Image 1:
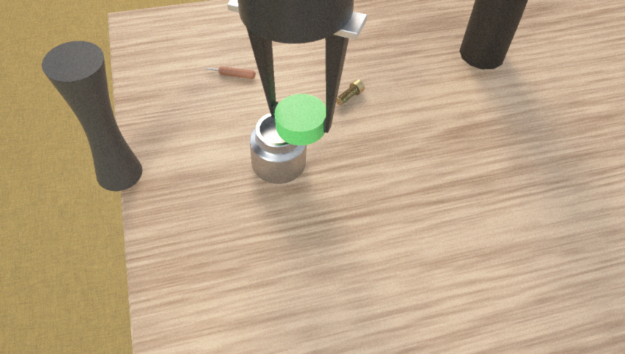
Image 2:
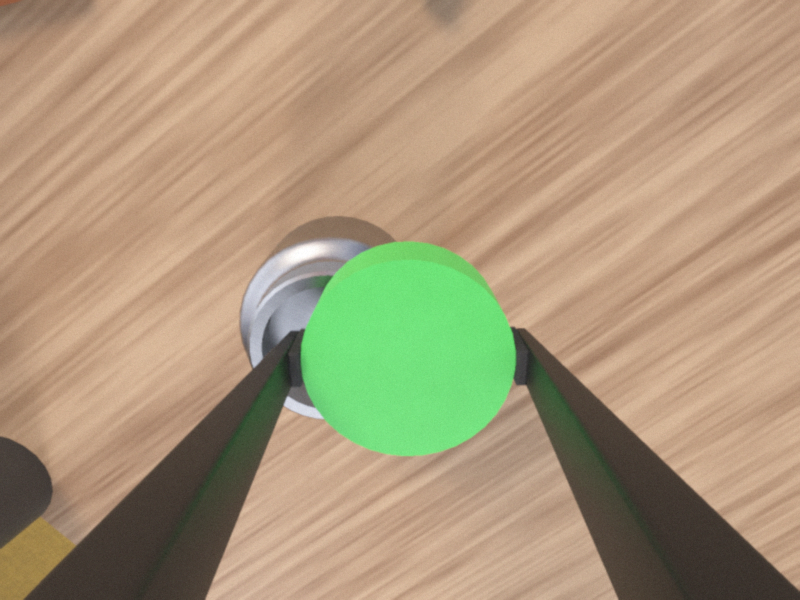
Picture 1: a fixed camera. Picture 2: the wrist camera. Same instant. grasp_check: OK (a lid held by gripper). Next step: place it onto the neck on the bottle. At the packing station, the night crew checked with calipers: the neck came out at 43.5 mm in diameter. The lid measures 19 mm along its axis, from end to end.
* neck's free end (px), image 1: (278, 128)
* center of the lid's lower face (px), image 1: (301, 126)
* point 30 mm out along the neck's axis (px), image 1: (277, 106)
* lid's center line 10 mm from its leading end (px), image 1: (301, 118)
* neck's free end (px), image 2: (329, 350)
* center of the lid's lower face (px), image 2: (407, 332)
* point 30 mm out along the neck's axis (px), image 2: (318, 408)
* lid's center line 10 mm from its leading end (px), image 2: (407, 348)
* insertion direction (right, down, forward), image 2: [-0.05, -0.32, 0.95]
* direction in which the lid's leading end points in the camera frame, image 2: [0.01, -0.31, 0.95]
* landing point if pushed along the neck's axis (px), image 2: (406, 325)
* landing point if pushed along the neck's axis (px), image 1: (301, 130)

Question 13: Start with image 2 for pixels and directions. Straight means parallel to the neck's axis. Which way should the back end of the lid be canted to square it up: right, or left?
It should be canted right.

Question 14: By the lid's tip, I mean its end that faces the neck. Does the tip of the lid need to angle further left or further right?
Further left

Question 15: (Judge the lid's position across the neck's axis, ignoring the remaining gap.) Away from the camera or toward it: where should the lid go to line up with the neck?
Away from it

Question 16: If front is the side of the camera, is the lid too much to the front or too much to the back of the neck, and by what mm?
Too much to the front, 7.7 mm.

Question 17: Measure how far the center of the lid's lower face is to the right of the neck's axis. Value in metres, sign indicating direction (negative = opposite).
0.0203

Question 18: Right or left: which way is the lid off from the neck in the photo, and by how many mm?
Right, 20.3 mm
